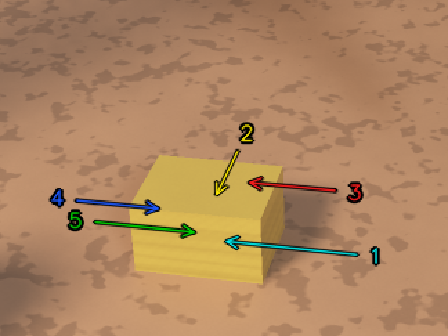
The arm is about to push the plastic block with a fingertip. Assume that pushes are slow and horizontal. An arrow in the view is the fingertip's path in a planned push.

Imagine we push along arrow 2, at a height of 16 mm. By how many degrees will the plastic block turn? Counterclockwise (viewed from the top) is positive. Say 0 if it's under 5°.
0
